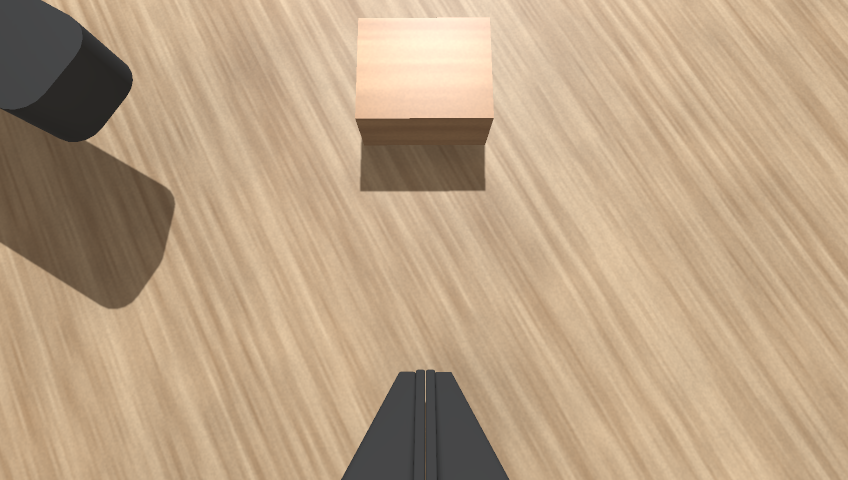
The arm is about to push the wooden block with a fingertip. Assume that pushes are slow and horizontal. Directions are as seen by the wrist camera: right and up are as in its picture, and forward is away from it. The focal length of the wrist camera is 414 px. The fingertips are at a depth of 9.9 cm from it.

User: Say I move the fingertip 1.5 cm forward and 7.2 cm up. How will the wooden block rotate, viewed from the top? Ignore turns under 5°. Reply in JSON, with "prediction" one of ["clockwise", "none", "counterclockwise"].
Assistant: {"prediction": "none"}
